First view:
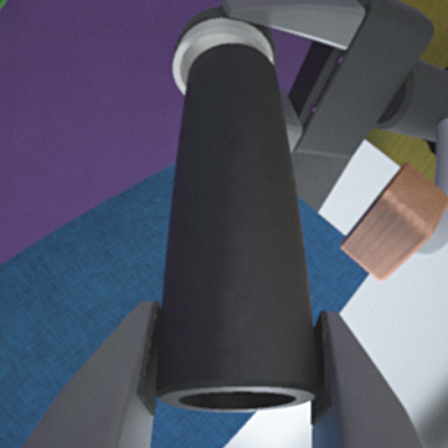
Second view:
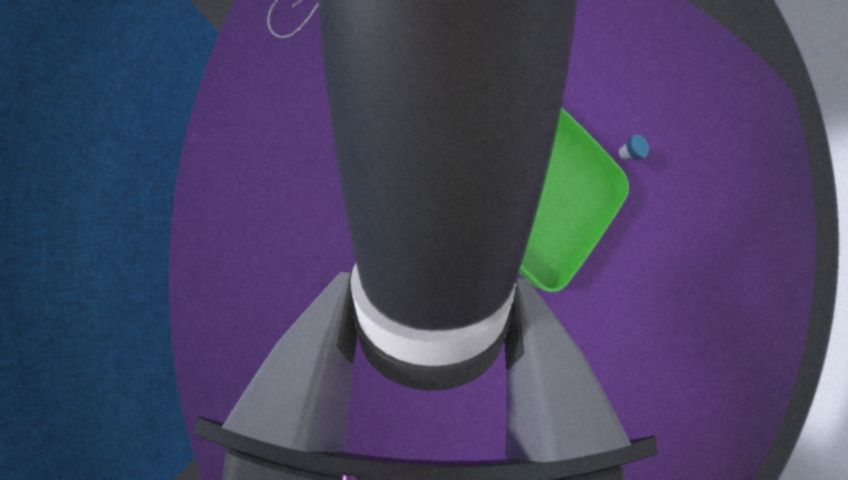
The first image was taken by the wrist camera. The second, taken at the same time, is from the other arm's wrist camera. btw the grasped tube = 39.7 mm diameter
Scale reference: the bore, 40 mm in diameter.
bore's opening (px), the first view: (222, 72)
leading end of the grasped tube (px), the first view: (232, 81)
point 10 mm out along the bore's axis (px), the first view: (221, 82)
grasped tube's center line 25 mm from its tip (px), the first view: (232, 114)
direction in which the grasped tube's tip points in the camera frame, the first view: [0.00, -0.87, 0.50]
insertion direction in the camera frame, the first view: [0.07, -0.85, 0.52]
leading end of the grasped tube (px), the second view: (437, 262)
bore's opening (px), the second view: (433, 273)
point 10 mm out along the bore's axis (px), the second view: (434, 244)
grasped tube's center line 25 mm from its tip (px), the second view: (441, 175)
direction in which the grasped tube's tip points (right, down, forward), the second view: [0.00, 0.75, 0.67]
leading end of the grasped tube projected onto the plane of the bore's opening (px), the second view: (436, 285)
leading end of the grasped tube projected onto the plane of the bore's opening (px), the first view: (233, 72)
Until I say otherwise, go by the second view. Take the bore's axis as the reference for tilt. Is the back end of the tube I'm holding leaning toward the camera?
Yes.
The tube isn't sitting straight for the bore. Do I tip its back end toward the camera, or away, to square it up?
Away
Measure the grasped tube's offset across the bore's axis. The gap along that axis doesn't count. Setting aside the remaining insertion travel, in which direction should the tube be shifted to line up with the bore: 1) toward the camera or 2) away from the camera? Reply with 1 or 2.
2
